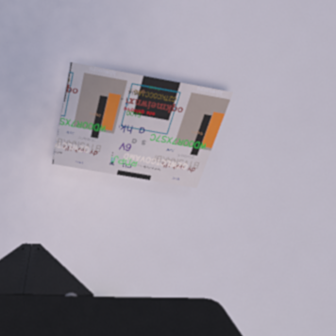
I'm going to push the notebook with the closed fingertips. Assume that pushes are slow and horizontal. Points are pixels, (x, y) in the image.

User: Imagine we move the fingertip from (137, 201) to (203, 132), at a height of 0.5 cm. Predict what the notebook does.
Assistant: It slides, and turns counterclockwise by about 35° (seen from above).
